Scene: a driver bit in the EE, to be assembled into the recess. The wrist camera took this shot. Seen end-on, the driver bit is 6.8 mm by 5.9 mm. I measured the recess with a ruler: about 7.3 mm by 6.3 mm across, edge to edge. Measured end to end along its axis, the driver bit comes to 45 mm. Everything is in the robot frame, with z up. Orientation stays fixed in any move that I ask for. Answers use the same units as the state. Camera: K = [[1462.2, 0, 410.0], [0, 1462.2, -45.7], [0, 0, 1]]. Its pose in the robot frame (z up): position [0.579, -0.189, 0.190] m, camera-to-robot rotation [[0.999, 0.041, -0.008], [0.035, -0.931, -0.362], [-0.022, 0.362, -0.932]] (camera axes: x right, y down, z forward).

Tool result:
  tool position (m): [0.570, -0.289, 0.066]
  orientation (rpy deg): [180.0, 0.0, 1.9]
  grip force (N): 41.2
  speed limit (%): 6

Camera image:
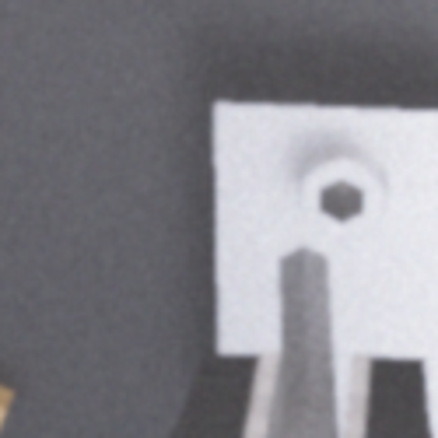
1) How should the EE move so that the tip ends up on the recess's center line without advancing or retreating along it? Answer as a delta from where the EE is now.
[0.003, -0.004, 0.000]

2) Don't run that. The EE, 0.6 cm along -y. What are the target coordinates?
[0.570, -0.295, 0.066]
